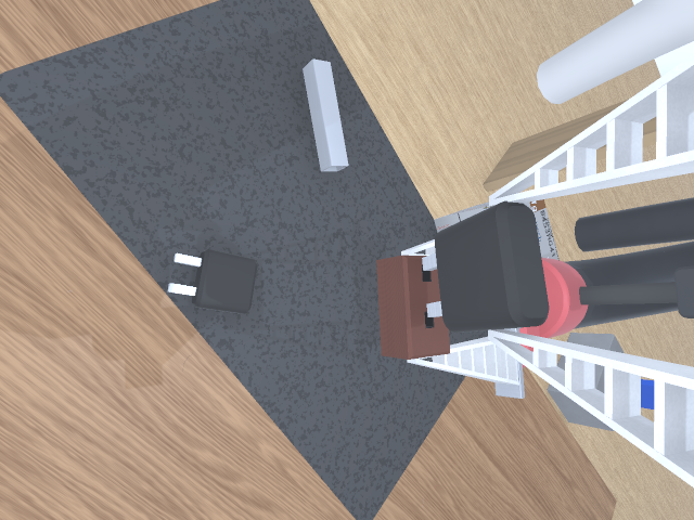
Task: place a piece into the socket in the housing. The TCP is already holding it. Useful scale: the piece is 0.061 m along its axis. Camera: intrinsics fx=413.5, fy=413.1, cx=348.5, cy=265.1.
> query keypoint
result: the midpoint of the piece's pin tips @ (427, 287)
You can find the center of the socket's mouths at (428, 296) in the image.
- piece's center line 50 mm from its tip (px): (505, 266)
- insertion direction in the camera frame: [-0.52, 0.10, 0.85]
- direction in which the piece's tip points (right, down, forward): [-0.39, 0.20, 0.90]
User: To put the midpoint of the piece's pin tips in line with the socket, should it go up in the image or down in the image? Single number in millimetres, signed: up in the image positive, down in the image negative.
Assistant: -4
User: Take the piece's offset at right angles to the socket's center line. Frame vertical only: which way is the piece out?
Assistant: Toward the top
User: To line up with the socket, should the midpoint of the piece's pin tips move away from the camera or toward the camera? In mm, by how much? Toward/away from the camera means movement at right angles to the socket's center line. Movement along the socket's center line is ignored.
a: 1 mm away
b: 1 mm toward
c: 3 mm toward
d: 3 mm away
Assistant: a
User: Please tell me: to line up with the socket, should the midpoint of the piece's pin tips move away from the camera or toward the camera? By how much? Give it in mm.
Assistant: away, 1 mm
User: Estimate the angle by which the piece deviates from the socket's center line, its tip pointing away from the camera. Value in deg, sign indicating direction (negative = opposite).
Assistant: 8
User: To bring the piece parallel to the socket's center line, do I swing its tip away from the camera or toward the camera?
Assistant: toward
